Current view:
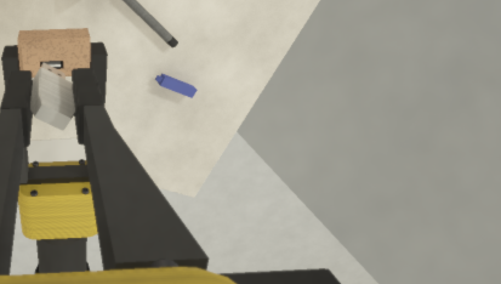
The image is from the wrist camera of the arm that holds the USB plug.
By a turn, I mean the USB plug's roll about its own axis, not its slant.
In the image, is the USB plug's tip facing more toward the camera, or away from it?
Away

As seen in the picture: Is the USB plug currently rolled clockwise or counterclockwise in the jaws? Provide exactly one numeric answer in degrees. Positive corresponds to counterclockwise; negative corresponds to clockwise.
-31
